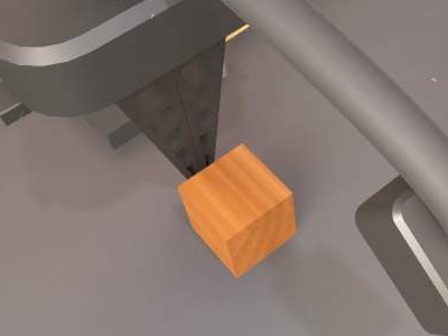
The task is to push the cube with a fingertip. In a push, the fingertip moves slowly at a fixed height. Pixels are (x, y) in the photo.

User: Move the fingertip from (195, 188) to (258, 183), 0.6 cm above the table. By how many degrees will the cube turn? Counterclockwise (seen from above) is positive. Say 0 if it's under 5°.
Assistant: -22

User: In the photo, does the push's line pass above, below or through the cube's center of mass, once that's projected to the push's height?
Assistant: Above it

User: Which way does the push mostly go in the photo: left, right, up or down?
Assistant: right
